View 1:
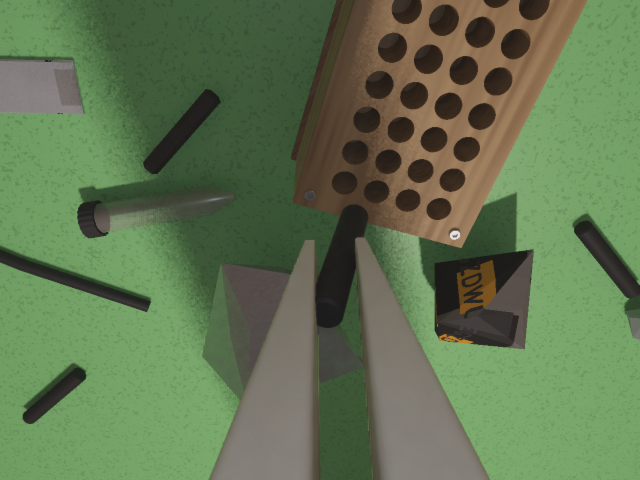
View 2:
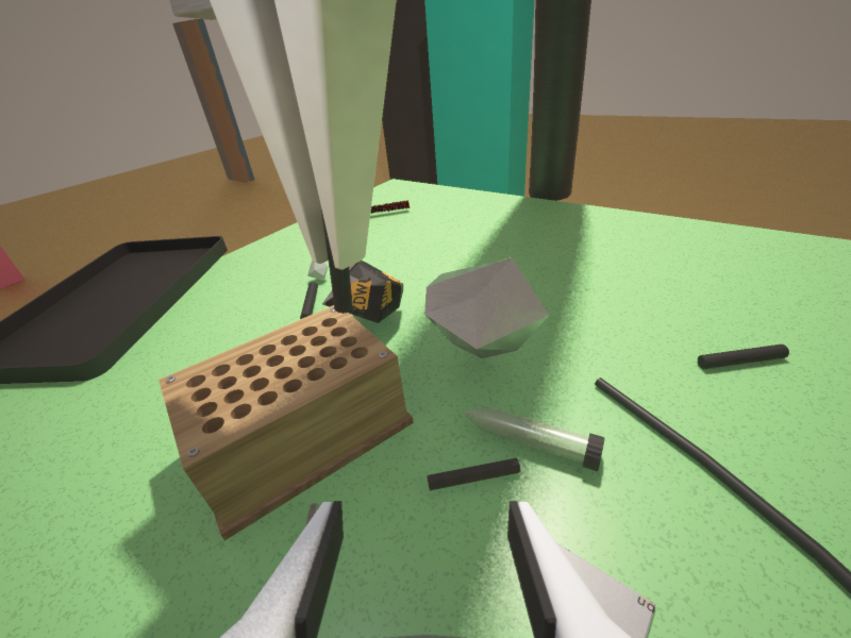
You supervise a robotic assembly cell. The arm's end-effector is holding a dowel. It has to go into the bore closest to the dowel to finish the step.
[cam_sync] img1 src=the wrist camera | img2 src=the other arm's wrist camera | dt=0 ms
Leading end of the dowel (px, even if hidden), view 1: (354, 215)
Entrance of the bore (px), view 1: (344, 183)
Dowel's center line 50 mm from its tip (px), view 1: (328, 303)
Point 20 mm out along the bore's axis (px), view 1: (346, 207)
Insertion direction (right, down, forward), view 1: [0.00, -0.51, 0.86]
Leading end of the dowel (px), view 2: (343, 308)
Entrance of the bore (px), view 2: (359, 352)
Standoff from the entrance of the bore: 29.0 mm
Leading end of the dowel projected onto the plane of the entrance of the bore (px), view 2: (354, 352)
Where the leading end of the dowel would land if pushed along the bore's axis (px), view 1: (350, 179)

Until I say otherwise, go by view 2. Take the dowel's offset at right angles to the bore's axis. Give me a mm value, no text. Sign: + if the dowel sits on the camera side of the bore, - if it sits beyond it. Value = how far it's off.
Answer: -0.8

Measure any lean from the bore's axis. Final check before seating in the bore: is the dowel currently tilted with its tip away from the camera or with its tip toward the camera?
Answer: It is tilted with its tip 10° away from the camera.

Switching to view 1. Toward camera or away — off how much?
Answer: 1.4 mm toward the camera.

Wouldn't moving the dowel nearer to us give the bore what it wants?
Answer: No
